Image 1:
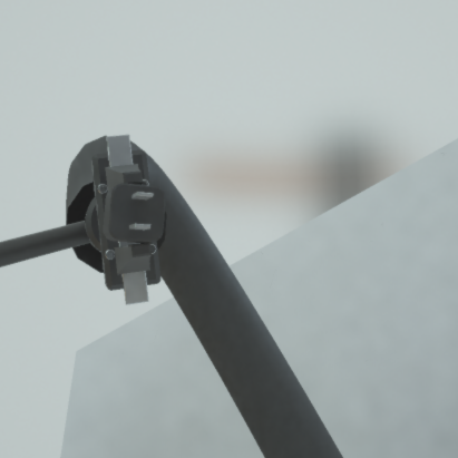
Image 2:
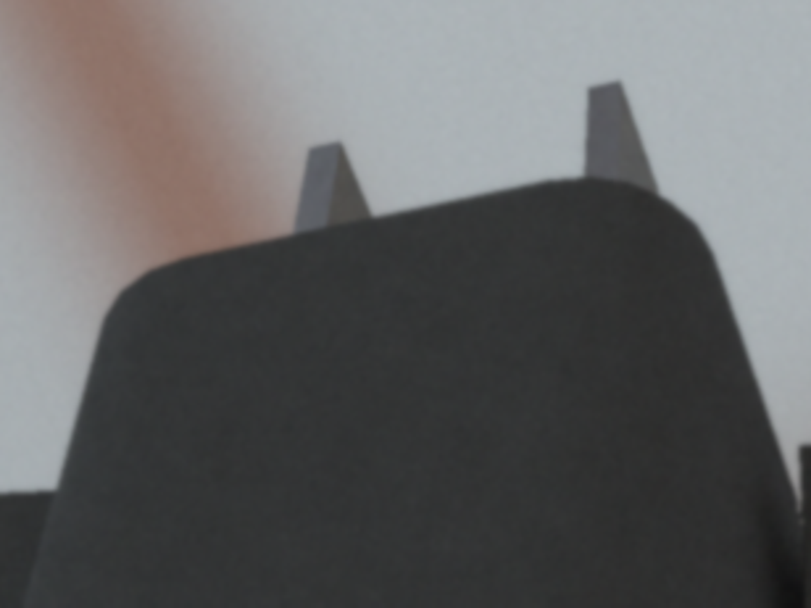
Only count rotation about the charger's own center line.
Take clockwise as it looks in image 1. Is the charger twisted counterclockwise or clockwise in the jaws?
Clockwise
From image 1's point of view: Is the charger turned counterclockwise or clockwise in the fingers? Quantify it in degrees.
Clockwise, 11°
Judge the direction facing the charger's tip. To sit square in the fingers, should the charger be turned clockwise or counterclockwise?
Counterclockwise
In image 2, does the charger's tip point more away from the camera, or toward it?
Away
